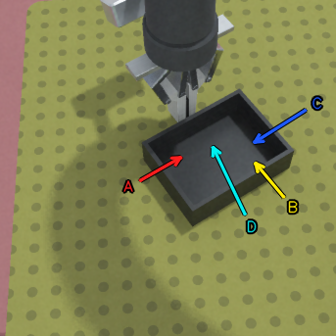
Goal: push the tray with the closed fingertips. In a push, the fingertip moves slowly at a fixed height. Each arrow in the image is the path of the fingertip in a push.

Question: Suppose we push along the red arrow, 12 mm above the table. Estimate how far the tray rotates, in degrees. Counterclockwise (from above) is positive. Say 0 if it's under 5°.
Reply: -6
